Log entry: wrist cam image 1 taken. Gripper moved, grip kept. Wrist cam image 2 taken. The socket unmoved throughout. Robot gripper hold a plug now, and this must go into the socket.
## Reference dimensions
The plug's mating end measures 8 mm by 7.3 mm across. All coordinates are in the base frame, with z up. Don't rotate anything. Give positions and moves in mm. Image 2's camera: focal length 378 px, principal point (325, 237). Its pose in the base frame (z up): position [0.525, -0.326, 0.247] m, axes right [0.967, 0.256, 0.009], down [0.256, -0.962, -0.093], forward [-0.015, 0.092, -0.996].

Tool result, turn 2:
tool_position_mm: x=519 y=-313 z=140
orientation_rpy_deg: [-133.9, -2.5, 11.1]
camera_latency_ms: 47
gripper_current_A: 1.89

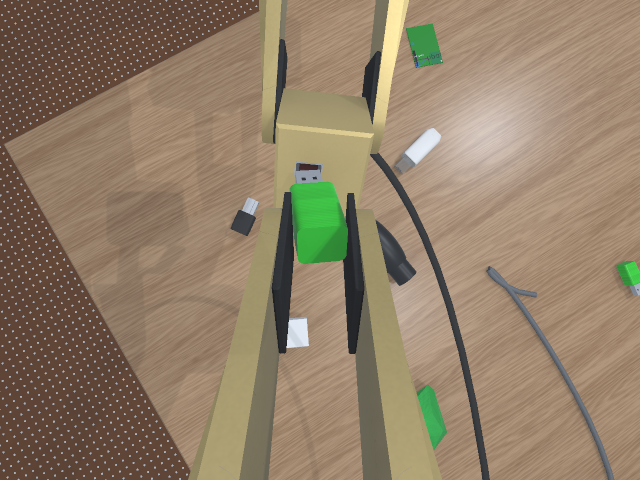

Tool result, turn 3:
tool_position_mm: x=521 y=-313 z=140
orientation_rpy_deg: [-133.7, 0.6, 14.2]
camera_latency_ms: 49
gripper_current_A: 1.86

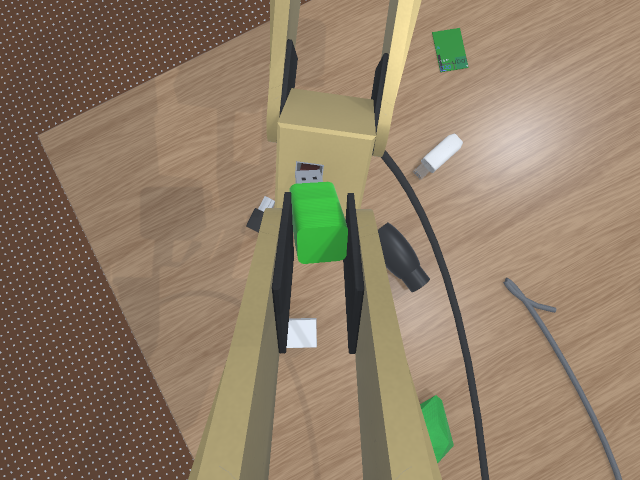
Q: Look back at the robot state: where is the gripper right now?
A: x=521 y=-313 z=140

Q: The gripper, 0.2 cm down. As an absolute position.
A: x=521 y=-313 z=138

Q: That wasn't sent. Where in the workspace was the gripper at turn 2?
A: x=519 y=-313 z=140
